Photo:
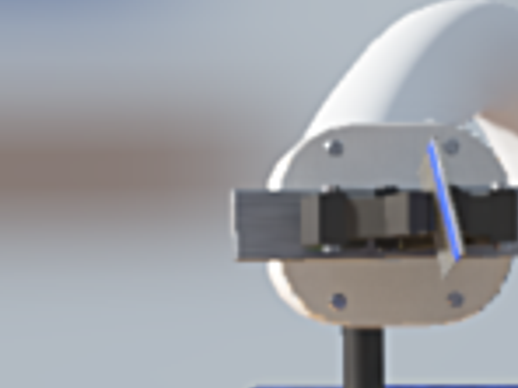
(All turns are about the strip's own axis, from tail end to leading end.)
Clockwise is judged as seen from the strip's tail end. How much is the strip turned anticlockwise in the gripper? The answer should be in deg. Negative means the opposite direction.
-10
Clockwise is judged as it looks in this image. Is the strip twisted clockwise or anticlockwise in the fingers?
anticlockwise
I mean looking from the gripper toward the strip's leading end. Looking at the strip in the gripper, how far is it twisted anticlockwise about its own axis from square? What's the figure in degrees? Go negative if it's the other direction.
-10
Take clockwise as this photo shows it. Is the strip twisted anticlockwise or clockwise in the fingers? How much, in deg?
anticlockwise, 10 degrees
